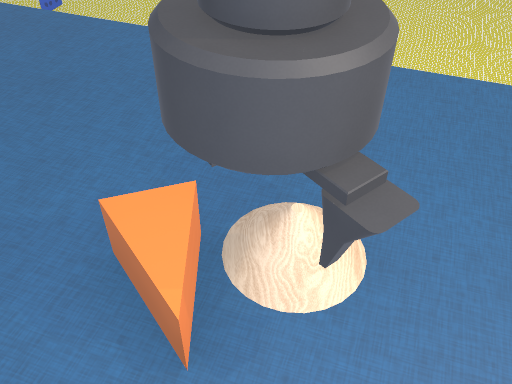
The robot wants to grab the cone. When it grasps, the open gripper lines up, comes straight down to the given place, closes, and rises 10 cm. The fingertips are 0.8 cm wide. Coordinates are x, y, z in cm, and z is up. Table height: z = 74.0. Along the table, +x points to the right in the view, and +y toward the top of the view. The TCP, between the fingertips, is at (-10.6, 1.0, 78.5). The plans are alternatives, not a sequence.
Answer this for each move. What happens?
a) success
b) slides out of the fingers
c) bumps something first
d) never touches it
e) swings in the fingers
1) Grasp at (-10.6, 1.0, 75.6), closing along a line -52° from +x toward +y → b
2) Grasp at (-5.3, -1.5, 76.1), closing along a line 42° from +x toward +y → d
